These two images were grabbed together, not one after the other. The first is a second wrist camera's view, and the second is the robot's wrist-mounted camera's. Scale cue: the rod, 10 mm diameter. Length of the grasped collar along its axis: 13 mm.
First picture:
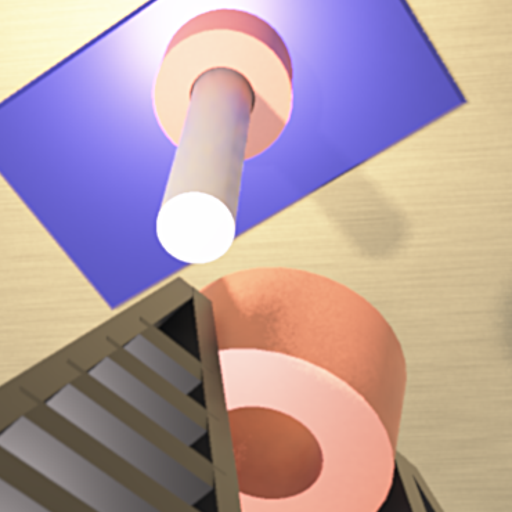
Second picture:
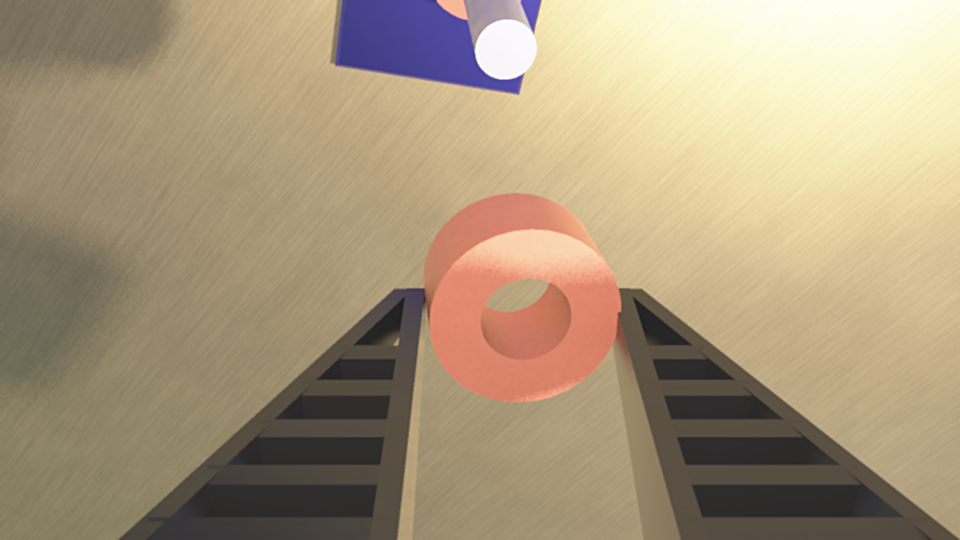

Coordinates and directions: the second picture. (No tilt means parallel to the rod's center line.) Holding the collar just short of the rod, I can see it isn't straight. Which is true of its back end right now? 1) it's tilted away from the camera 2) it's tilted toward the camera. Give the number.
2
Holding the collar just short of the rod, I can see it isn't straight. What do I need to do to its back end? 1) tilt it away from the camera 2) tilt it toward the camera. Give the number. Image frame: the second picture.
1
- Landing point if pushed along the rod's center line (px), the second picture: [480, 129]
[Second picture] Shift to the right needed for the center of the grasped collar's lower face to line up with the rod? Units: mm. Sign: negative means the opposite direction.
7
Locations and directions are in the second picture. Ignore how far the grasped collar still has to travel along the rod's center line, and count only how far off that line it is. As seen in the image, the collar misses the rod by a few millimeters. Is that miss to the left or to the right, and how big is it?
To the left, 7 mm
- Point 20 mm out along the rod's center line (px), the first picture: [180, 304]
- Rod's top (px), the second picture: [506, 50]
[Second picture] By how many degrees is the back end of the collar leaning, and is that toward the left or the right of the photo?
4°, toward the right.
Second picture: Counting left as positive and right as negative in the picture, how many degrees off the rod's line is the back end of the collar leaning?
-4°
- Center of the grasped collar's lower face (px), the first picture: [286, 366]
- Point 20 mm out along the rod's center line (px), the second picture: [521, 99]
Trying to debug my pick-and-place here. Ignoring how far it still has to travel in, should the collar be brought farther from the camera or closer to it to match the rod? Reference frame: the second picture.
Closer
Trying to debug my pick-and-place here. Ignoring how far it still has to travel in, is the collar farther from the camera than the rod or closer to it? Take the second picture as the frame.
Farther
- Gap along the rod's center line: 44 mm
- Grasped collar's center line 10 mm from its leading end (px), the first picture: [267, 434]
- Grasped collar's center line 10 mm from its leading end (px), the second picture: [522, 309]
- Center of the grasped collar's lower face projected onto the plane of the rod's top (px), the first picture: [295, 179]
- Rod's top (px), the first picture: [195, 228]
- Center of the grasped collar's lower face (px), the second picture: [510, 274]
